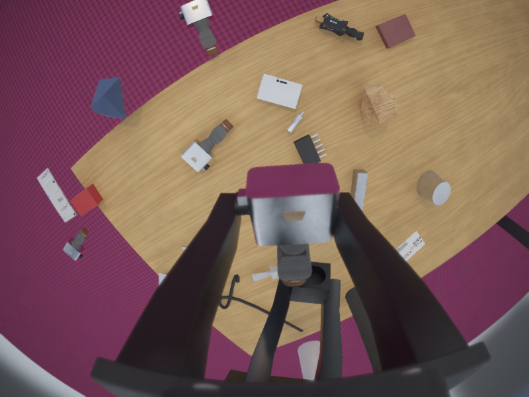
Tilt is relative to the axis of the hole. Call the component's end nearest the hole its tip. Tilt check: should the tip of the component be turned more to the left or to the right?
left
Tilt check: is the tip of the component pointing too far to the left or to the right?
right
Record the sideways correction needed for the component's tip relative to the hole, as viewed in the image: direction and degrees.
Left, 6°
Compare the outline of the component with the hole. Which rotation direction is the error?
Counterclockwise
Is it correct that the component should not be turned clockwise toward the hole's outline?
No
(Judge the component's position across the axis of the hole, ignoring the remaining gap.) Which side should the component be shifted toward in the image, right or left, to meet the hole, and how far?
Right, 10.2 mm
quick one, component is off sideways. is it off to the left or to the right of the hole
to the left
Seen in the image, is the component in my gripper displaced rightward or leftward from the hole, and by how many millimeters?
Leftward, 10.2 mm
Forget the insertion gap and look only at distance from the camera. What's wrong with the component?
Too close to the camera.
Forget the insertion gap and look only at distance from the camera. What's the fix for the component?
Move it away from the camera.
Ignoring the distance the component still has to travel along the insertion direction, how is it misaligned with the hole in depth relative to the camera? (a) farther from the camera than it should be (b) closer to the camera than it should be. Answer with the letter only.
b
